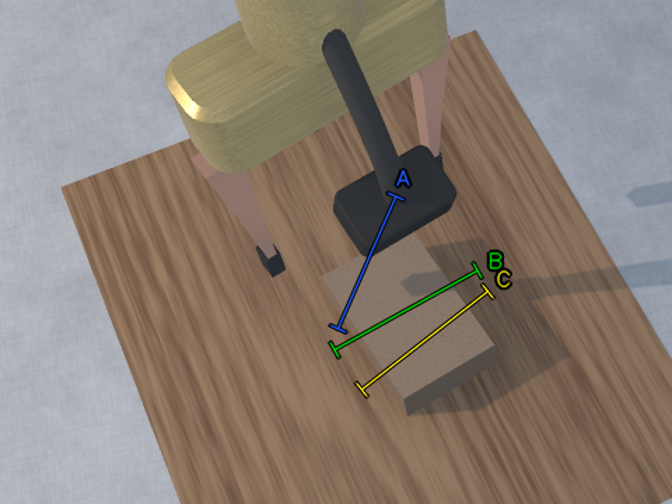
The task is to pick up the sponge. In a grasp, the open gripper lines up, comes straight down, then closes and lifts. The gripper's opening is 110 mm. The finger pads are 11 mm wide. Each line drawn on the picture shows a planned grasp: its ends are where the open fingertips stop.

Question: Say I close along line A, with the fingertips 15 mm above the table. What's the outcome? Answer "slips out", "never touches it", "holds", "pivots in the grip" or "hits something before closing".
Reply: slips out
